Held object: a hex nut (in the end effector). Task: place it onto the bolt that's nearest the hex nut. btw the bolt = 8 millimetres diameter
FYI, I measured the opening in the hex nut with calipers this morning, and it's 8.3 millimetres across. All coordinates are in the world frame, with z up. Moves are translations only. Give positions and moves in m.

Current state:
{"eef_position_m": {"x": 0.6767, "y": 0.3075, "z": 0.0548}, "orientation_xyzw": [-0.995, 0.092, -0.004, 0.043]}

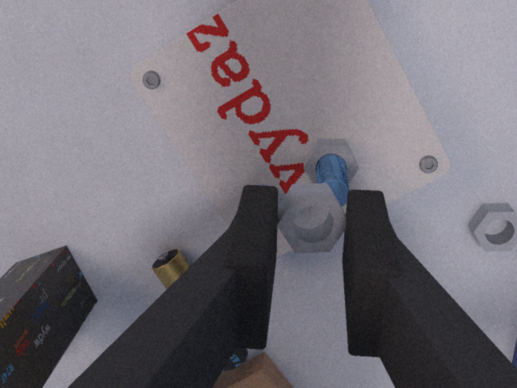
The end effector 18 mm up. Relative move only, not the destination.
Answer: {"x": 0.0000, "y": 0.0000, "z": 0.0180}
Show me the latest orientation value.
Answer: [-0.995, 0.092, -0.004, 0.043]
